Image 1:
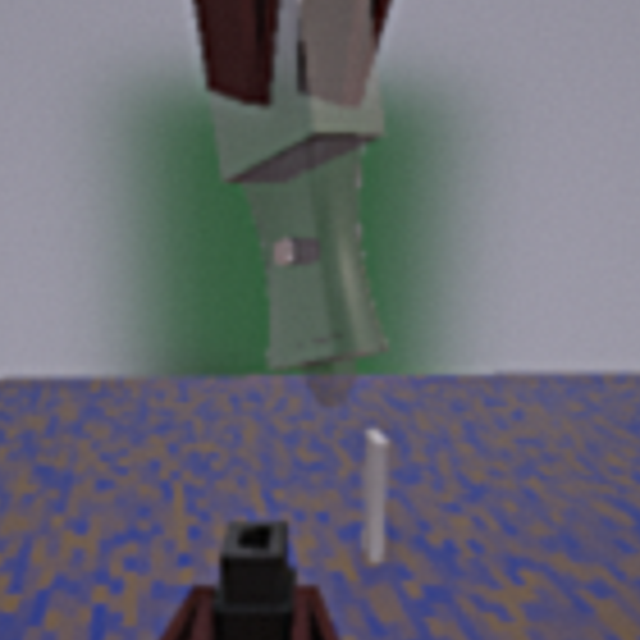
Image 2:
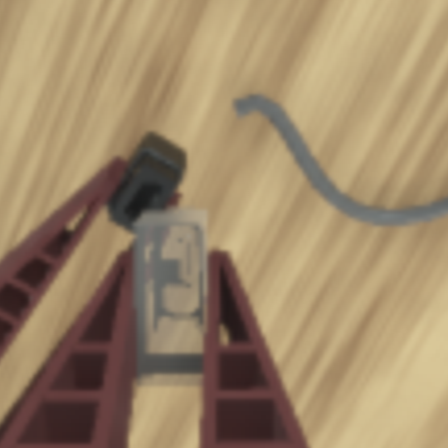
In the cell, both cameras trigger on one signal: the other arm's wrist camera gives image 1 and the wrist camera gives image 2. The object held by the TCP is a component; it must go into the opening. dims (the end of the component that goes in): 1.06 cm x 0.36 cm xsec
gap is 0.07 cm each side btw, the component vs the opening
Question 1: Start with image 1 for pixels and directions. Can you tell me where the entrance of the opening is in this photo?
(254, 537)
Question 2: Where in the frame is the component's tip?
(331, 405)
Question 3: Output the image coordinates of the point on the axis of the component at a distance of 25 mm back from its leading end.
(308, 228)
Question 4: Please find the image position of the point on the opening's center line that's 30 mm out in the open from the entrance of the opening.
(249, 336)
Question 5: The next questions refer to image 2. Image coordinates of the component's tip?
(183, 256)
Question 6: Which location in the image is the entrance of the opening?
(142, 201)
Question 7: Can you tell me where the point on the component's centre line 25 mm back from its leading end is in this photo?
(179, 274)
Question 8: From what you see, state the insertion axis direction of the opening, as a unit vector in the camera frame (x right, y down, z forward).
[-0.01, -0.37, 0.93]
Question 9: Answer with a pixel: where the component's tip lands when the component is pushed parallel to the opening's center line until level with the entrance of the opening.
(187, 224)
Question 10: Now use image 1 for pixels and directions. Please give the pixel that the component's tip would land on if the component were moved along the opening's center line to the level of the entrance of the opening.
(331, 535)
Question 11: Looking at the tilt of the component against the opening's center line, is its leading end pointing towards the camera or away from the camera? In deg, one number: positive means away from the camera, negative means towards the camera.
-13
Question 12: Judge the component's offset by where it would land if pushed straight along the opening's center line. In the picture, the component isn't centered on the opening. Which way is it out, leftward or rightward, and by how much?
Rightward, 12 mm
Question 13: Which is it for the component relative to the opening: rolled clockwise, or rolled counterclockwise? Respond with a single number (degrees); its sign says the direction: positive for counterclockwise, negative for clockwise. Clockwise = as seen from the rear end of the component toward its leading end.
33
